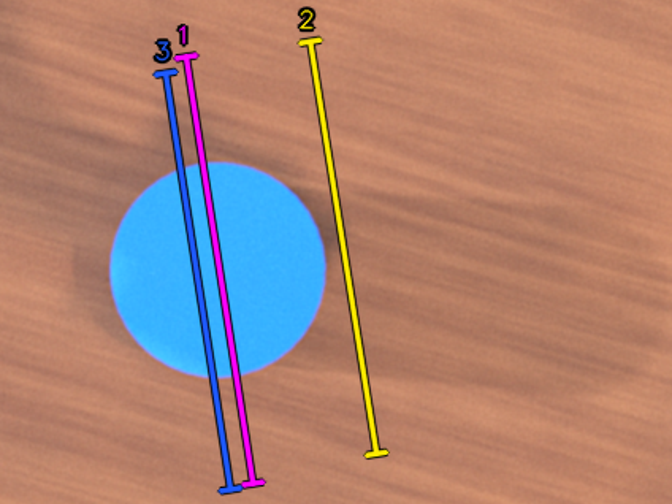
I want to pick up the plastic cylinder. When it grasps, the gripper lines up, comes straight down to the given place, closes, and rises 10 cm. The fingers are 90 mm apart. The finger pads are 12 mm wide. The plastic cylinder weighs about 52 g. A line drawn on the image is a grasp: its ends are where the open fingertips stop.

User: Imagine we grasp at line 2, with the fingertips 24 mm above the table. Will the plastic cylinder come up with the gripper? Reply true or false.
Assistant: false
